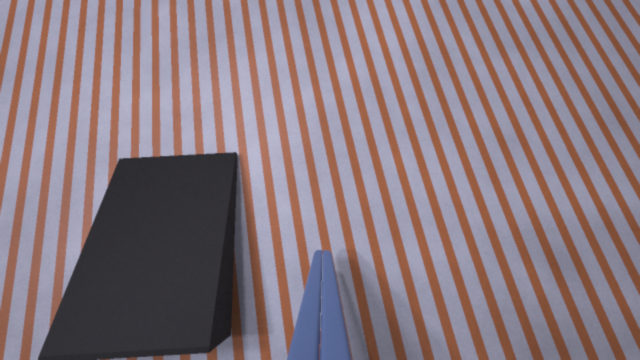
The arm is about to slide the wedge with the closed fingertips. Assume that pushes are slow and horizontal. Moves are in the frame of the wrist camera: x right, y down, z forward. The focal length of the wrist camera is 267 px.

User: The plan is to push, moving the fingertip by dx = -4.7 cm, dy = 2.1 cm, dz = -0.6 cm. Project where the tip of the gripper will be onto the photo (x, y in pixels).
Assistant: (203, 311)

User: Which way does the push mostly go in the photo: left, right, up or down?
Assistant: left

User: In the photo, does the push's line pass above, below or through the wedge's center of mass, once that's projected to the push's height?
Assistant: Below it

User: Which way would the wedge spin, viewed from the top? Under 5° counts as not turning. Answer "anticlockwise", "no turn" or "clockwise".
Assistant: clockwise

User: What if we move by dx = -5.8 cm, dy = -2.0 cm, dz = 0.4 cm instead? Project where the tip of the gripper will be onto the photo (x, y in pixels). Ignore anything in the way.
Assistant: (188, 204)
